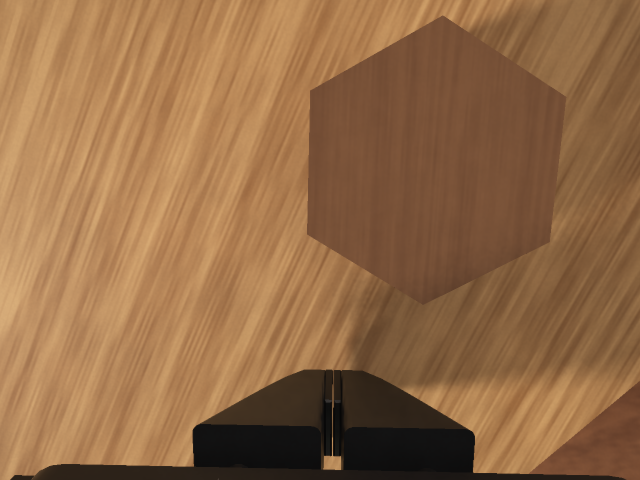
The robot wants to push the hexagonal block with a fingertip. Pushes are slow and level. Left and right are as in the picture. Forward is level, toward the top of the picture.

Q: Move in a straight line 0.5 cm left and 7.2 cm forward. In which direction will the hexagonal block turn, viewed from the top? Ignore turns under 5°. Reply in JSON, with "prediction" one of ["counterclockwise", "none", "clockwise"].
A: {"prediction": "clockwise"}
